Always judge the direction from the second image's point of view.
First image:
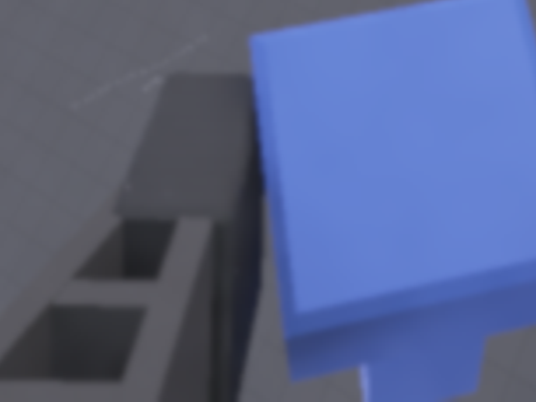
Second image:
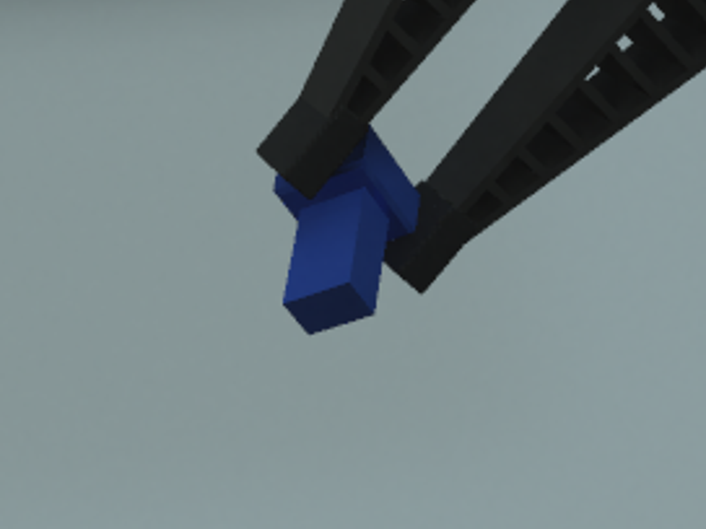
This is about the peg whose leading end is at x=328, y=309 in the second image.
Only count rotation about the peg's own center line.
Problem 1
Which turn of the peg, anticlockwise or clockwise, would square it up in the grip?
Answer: anticlockwise
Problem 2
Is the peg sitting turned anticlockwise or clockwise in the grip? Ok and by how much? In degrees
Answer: 13° clockwise
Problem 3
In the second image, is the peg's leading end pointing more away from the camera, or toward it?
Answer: toward
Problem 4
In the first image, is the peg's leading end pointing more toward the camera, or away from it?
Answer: away
